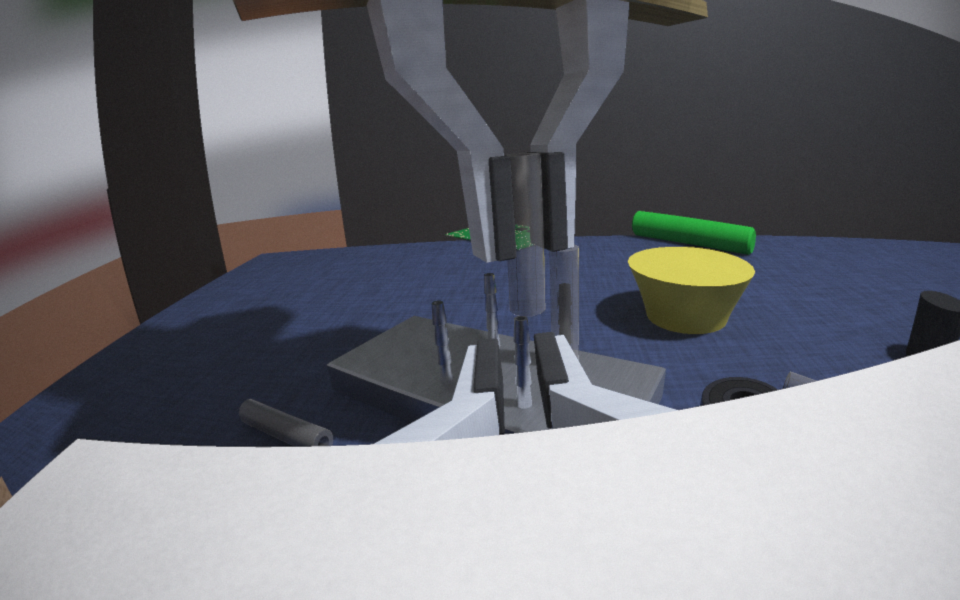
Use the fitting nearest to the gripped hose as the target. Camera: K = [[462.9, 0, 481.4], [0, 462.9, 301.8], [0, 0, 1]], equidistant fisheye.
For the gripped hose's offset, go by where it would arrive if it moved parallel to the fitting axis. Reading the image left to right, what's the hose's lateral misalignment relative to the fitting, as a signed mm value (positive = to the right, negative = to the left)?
+2.0 mm
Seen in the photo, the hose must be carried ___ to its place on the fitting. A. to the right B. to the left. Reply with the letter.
B
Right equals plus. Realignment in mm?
-2.0 mm
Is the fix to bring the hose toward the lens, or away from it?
Away from the lens, 2.1 mm.
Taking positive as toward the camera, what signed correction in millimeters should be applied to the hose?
-2.1 mm
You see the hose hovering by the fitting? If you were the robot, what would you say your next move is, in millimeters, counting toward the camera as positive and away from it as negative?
-2.1 mm
